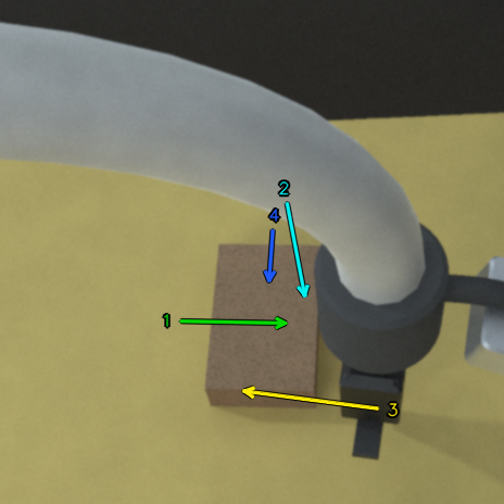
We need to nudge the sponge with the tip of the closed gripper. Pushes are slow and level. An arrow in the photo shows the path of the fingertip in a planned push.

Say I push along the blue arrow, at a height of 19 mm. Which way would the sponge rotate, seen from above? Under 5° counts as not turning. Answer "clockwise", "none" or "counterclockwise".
none
